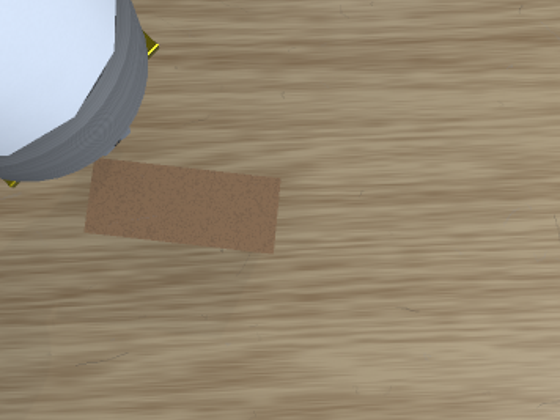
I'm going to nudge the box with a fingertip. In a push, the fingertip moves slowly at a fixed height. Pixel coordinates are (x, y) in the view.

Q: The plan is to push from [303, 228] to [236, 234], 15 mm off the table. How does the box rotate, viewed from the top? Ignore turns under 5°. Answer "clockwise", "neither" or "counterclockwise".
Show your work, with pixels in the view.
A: In the view, it goes mostly left.
The center of mass is at [186, 207].
The push's line passes below the center of mass.
Pushing left, below the center of mass, turns it clockwise.
Answer: clockwise
